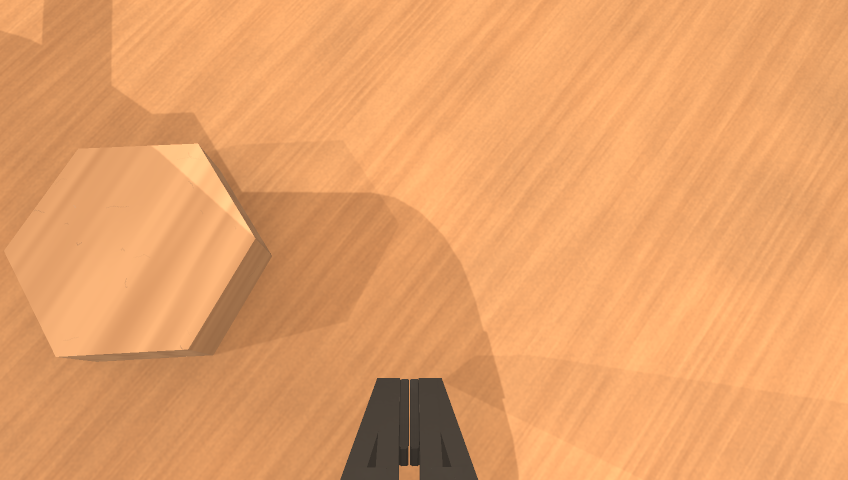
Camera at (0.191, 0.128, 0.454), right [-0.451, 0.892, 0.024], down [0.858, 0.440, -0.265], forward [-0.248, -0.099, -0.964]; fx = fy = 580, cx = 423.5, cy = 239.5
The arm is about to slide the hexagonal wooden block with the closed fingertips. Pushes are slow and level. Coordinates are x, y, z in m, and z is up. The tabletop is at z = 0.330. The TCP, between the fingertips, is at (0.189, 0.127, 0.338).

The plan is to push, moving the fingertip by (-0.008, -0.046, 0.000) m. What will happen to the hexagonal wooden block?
It slides, and turns counterclockwise by about 10° (seen from above).

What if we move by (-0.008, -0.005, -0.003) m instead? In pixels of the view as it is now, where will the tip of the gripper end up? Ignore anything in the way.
(405, 337)
